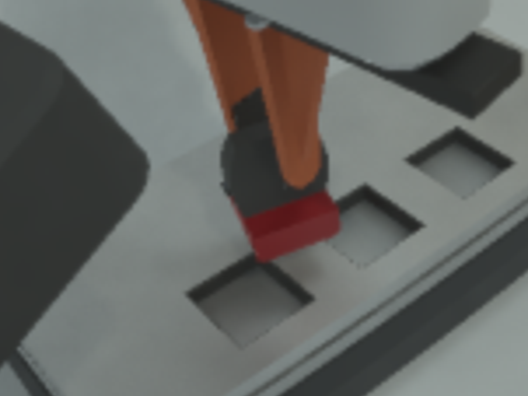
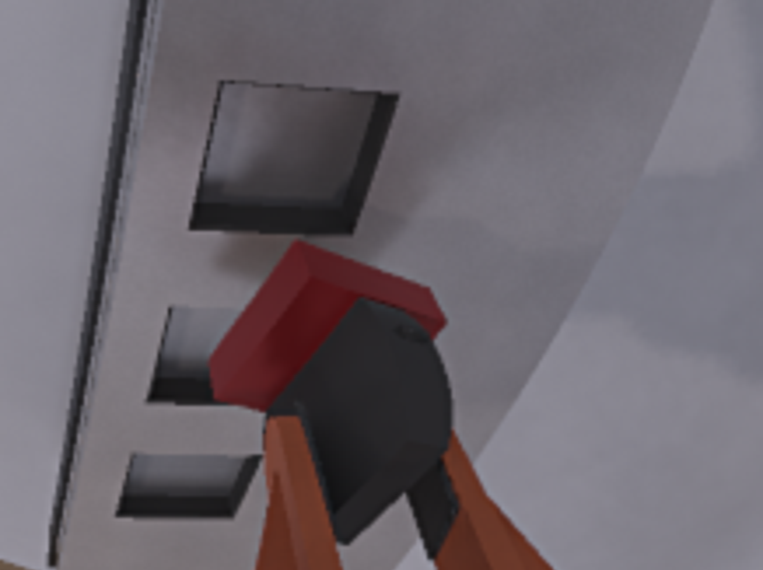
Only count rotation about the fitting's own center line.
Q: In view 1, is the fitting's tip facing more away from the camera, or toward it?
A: away

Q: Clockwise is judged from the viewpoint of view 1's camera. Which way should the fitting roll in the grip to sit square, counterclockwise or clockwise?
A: counterclockwise

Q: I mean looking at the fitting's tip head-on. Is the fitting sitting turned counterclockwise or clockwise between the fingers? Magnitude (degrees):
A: 26° counterclockwise

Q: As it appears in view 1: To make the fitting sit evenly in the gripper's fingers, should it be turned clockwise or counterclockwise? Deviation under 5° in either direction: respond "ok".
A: counterclockwise

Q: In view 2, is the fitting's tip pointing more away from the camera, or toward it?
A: away

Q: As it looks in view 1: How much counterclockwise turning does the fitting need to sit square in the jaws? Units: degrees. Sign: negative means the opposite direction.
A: +26
